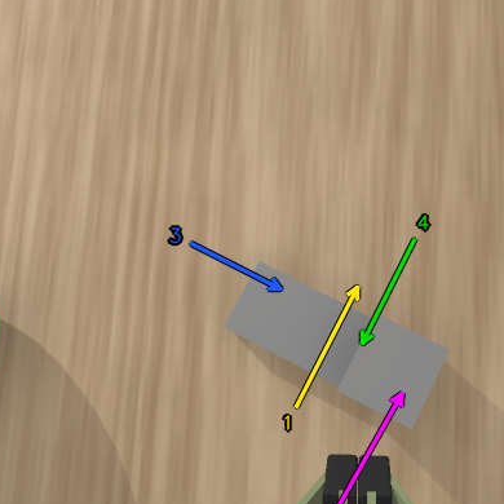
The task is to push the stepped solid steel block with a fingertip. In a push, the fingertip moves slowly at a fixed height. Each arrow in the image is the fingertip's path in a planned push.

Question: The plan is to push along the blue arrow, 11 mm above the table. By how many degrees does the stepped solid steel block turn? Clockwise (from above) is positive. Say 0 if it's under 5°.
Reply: 0
